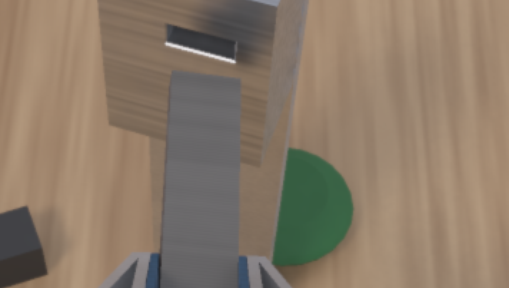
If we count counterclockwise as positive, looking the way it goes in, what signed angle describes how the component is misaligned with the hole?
-8°
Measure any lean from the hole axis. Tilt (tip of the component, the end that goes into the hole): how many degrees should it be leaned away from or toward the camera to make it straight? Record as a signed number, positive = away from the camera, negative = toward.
-6°
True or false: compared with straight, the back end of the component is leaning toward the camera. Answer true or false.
true
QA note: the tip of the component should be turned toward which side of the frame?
Right
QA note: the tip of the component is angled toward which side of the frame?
Left
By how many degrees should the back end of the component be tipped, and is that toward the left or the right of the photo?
16°, toward the left.
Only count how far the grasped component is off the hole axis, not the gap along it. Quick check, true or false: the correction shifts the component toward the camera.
True
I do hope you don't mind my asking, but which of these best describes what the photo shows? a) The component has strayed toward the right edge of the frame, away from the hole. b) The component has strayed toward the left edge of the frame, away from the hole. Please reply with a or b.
a
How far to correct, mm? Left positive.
3.4 mm
